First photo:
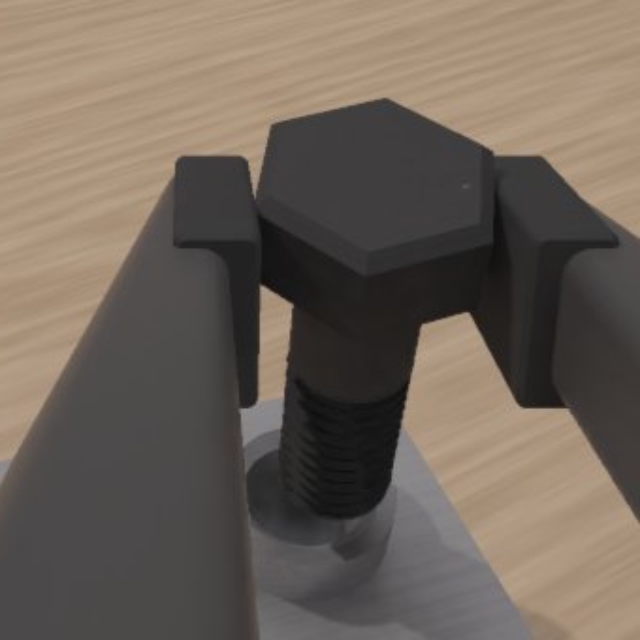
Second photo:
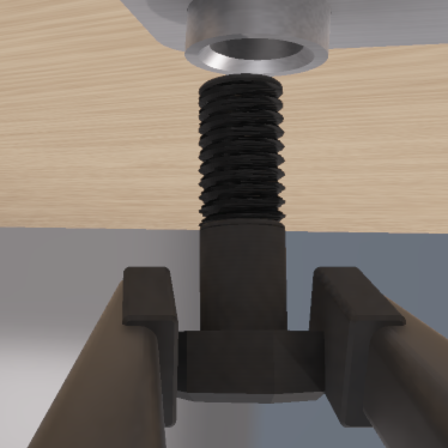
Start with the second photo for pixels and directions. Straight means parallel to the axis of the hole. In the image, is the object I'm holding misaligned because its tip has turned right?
No
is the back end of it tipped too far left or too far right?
right
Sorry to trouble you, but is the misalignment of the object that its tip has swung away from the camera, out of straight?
Yes
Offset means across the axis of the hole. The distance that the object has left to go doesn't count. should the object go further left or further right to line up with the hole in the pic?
further right
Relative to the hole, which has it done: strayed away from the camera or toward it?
toward
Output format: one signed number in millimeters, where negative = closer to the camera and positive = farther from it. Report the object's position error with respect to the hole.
-2.6
